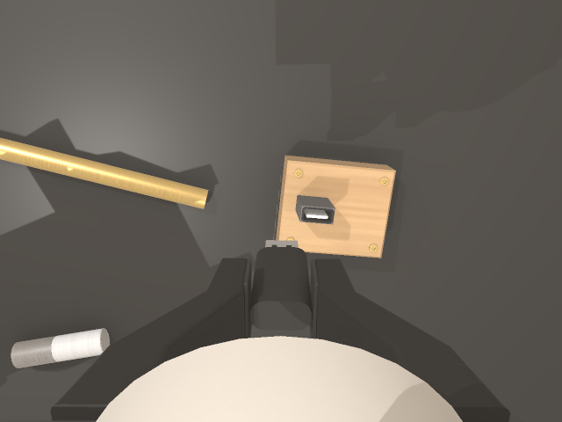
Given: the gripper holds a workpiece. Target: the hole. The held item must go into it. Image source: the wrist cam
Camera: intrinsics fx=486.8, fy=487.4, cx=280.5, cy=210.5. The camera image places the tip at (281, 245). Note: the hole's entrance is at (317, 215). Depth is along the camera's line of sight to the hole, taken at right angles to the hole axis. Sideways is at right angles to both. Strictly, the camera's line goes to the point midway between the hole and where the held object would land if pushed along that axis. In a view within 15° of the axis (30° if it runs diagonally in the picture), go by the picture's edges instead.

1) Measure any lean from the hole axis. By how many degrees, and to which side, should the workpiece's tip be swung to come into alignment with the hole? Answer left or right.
6 degrees, left
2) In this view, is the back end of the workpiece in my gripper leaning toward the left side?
Yes
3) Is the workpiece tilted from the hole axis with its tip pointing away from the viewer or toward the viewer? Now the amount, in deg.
Toward, 2 deg
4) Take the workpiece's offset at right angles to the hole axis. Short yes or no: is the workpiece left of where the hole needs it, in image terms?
Yes
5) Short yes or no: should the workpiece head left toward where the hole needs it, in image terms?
No
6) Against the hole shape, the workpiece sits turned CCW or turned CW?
CCW
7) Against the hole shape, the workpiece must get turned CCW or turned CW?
CW
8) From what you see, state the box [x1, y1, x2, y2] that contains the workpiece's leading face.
[265, 239, 297, 251]
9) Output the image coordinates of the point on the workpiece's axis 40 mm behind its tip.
(280, 298)
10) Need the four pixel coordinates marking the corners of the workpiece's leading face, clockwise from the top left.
(265, 239), (297, 240), (297, 251), (265, 250)
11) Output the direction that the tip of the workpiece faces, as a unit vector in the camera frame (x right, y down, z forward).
[0.01, -0.33, 0.94]
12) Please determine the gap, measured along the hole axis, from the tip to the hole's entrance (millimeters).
32.4 mm
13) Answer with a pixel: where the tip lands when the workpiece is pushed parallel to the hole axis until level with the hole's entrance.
(276, 221)
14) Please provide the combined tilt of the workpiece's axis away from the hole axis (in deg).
6 deg
